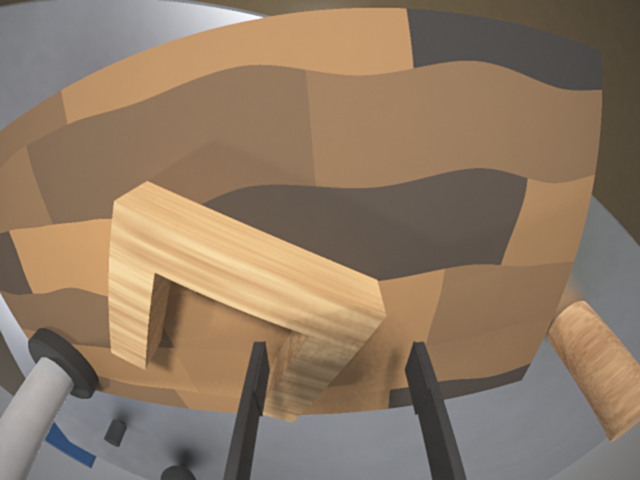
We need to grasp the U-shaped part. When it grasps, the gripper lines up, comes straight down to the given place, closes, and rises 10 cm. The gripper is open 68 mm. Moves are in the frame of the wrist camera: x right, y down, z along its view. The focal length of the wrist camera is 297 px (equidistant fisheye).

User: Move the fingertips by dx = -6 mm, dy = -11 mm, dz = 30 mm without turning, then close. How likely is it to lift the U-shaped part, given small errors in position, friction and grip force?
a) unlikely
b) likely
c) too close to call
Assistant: b
